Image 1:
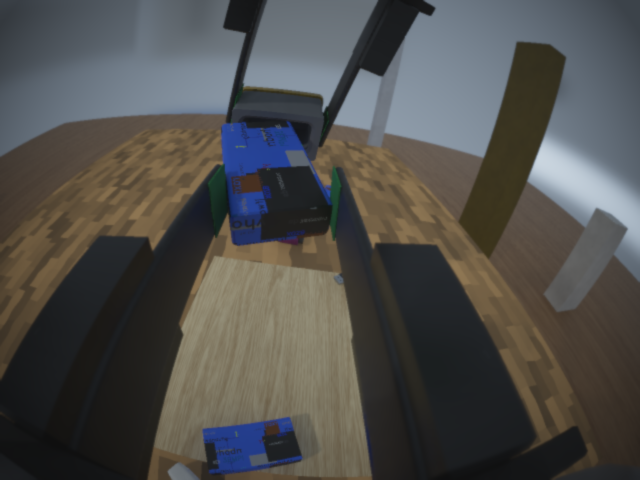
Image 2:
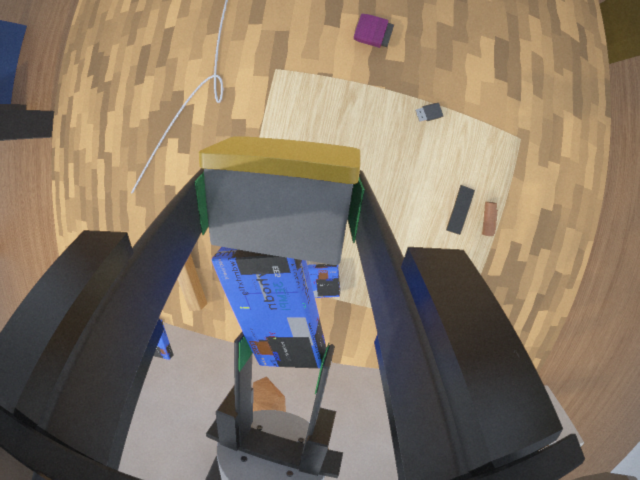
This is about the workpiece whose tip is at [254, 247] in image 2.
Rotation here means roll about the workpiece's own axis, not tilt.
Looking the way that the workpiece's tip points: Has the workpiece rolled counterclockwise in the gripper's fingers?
no
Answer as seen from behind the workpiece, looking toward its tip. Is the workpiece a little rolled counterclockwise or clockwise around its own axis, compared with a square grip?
clockwise
